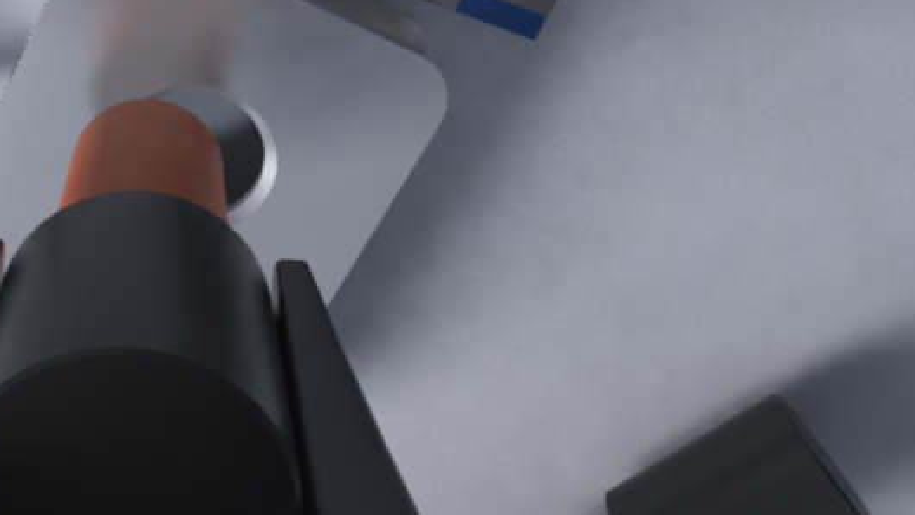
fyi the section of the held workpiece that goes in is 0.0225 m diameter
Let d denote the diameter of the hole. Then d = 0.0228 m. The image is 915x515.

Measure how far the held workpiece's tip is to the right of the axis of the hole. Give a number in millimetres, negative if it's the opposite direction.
-7

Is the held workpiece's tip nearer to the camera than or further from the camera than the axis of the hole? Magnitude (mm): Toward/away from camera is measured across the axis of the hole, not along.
4 mm nearer

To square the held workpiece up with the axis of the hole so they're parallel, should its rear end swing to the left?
Yes

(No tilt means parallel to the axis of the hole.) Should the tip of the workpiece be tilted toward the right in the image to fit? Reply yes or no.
yes

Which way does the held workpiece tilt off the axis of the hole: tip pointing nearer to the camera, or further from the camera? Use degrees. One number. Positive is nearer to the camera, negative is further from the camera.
-7

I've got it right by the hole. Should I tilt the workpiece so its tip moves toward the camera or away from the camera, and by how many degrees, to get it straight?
Tip toward the camera, 7°
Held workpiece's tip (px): (146, 171)
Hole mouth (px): (193, 161)
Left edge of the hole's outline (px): (122, 154)
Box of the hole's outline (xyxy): [122, 95, 265, 224]
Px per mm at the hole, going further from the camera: 5.7
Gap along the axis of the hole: 13 mm
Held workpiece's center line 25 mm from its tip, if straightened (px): (133, 259)
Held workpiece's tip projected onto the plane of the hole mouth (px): (151, 133)
